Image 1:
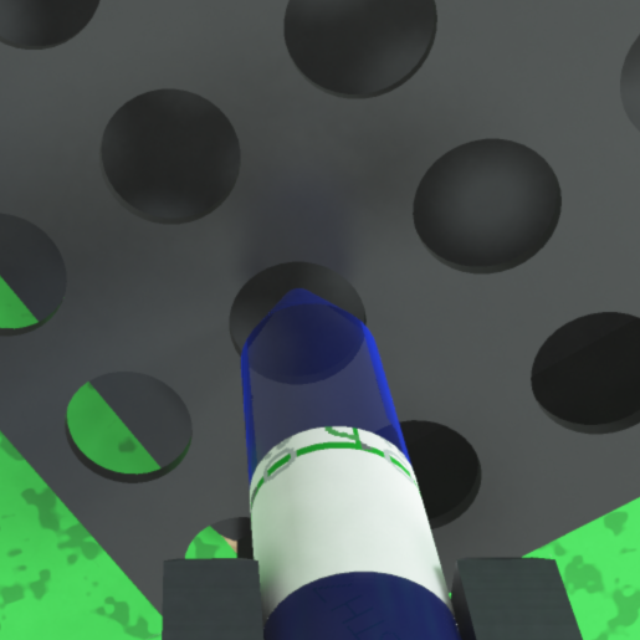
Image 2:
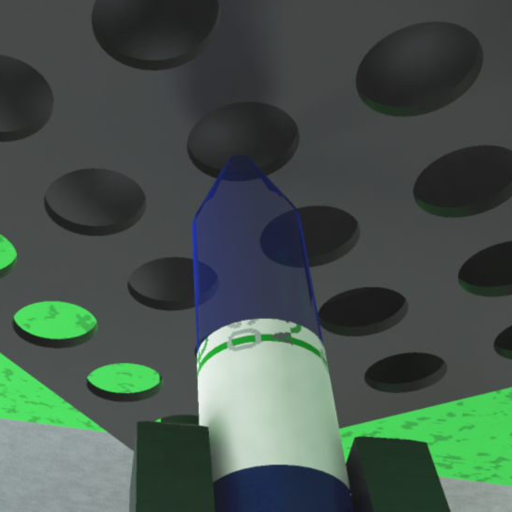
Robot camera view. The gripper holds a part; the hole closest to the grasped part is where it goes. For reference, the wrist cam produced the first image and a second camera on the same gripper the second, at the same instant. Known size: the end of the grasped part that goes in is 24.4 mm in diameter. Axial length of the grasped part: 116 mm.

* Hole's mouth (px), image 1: (297, 324)
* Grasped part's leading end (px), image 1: (298, 301)
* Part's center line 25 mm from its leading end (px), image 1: (311, 372)
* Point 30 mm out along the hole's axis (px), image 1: (305, 400)
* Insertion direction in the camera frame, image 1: [0.10, -0.34, 0.93]
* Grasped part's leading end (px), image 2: (238, 164)
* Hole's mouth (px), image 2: (242, 143)
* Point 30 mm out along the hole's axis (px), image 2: (256, 240)
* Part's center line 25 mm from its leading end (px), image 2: (247, 237)
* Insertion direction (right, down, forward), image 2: [0.02, -0.73, 0.69]
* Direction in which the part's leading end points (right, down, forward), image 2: [0.06, -0.66, 0.75]
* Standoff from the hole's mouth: 1.5 mm
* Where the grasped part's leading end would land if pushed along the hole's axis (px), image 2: (238, 159)
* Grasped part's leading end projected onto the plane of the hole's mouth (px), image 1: (298, 298)
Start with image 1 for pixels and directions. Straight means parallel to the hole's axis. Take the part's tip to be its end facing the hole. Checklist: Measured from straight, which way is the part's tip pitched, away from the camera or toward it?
The tip is pitched 5° toward the camera.
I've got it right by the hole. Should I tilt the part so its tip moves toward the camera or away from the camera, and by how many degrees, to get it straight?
Tip away from the camera, 5°
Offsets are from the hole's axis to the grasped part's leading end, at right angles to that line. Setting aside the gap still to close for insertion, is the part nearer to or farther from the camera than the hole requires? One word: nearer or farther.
nearer
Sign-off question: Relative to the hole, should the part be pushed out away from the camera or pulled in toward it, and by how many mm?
Out away from the camera, 5.6 mm
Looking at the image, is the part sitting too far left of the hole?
No
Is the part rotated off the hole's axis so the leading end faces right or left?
Left
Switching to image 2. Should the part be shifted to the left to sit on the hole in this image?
No
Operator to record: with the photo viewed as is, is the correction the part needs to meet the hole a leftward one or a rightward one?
Rightward
